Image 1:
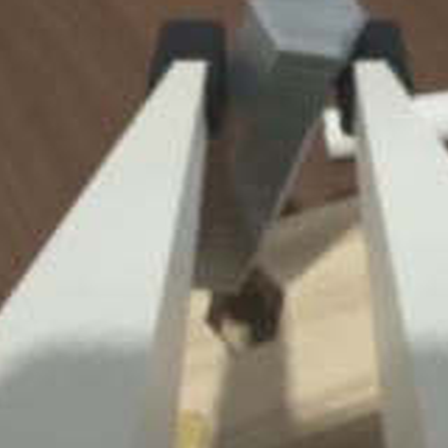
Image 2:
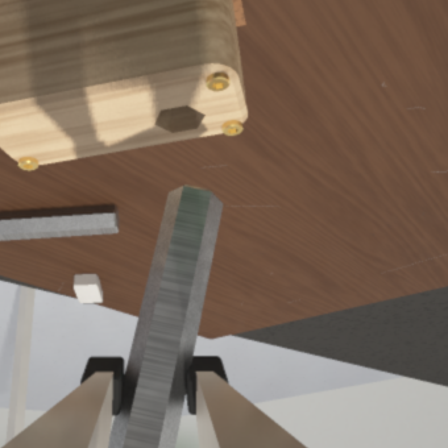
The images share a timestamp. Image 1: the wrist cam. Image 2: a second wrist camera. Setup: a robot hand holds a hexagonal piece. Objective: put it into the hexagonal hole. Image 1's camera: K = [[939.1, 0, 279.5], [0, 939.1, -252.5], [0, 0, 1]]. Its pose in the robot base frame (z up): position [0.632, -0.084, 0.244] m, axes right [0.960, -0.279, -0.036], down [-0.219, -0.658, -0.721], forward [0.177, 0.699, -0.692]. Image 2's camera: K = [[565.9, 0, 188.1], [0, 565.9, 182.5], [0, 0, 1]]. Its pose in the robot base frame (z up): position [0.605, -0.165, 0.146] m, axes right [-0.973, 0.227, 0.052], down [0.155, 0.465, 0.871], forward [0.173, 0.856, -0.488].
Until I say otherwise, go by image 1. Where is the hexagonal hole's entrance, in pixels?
(245, 306)

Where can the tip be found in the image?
(214, 251)

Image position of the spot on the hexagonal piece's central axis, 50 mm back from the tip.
(276, 90)

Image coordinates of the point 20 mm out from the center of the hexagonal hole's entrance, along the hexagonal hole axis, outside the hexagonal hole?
(236, 262)

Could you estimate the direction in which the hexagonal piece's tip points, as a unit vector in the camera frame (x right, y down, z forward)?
[-0.21, 0.77, 0.60]

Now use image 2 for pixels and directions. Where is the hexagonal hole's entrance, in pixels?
(179, 119)

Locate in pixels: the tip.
(196, 194)

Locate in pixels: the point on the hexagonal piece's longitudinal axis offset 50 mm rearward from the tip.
(156, 376)

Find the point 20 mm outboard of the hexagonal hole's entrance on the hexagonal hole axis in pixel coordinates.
(183, 179)

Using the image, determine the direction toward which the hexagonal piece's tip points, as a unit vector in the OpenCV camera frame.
[0.20, -0.89, 0.40]

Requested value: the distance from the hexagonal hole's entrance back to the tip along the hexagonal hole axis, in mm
25.0 mm

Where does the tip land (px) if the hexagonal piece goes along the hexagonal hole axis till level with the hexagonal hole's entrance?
(190, 119)

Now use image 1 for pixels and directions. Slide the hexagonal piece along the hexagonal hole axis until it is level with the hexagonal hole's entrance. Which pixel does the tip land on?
(228, 307)

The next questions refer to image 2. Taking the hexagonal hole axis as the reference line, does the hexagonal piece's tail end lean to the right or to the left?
Left

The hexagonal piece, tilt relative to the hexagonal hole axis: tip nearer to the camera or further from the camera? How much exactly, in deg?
Nearer, 1°

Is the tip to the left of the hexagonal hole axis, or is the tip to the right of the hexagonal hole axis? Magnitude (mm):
Right, 3.3 mm

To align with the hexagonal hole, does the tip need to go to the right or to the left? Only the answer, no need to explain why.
Left

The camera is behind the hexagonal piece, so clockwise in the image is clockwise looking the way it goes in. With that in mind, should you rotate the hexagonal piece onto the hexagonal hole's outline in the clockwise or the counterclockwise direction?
Rotate it in the counterclockwise direction.
